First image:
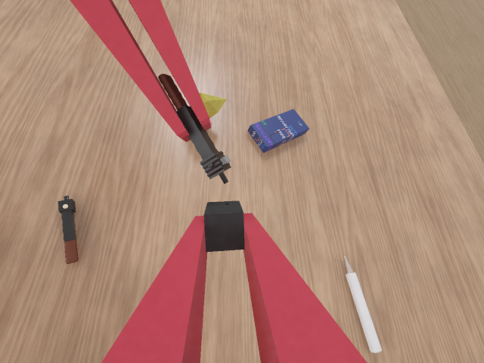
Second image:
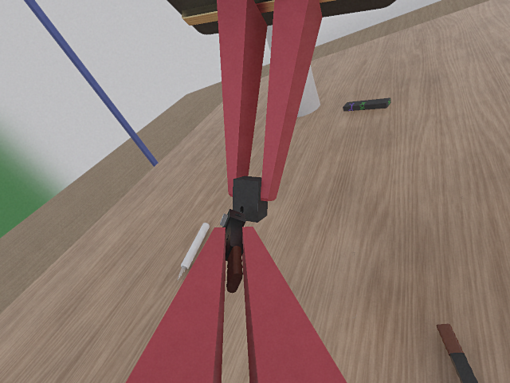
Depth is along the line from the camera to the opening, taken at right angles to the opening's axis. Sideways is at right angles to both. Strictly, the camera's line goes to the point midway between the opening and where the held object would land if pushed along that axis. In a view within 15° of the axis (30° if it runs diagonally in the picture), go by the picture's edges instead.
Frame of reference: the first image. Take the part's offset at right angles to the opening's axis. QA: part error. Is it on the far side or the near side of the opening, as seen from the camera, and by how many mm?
Far side, 1 mm
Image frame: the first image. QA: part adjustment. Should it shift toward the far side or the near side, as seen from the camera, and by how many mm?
Near side, 1 mm
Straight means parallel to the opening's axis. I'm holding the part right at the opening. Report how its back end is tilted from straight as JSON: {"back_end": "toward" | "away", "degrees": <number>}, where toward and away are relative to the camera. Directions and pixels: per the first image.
{"back_end": "away", "degrees": 5.7}
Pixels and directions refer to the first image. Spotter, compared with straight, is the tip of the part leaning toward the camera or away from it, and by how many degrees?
Toward the camera, 5.7°
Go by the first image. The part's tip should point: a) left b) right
a
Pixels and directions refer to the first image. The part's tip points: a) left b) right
b
